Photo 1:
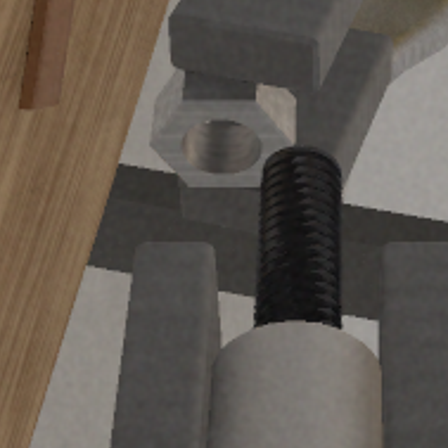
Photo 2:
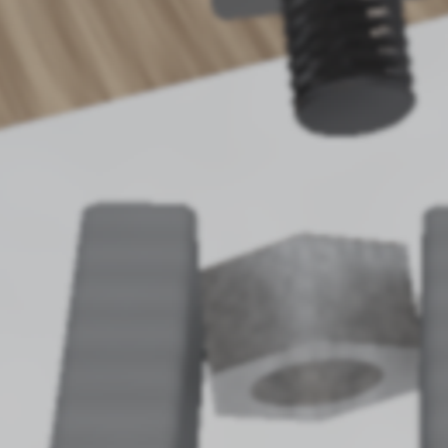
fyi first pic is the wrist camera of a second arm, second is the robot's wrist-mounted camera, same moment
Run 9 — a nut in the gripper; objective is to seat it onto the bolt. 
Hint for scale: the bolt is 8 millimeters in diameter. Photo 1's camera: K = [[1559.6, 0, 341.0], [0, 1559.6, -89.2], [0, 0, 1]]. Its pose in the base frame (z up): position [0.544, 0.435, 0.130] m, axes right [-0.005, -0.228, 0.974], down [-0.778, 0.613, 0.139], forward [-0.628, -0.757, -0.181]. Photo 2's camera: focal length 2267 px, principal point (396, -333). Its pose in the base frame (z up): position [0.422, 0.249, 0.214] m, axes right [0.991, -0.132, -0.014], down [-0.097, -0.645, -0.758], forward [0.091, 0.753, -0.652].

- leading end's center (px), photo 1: (221, 147)
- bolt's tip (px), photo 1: (301, 170)
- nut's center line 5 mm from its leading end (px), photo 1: (224, 111)
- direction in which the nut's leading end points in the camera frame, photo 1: [0.00, 0.63, -0.78]
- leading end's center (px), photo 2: (304, 276)
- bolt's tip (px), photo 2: (355, 112)
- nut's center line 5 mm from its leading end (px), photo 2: (313, 354)
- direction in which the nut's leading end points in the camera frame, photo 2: [-0.13, -0.80, 0.58]
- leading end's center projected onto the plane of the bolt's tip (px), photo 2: (293, 176)
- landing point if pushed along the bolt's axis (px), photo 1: (217, 198)
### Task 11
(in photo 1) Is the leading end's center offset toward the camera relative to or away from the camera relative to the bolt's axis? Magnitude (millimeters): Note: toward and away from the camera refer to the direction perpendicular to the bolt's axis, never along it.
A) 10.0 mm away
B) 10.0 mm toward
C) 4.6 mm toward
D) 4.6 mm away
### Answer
D
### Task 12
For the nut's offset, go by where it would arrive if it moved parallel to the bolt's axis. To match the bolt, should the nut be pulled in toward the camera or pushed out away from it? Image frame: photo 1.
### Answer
Pulled in
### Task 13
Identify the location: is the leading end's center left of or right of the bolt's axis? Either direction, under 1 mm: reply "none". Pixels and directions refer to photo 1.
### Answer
left
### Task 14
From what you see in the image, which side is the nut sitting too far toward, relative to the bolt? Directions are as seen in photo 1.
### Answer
The left
